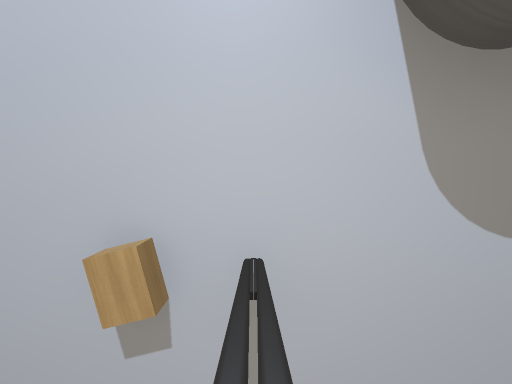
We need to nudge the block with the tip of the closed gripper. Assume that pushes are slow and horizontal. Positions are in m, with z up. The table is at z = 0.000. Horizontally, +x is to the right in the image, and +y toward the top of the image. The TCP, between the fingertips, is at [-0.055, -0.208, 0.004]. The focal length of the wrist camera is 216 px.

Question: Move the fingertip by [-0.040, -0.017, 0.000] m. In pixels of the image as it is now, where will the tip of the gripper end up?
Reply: [156, 303]

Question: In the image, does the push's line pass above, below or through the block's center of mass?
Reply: Below it

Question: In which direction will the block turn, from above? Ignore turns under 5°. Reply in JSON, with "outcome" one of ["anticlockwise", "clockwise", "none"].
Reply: {"outcome": "clockwise"}
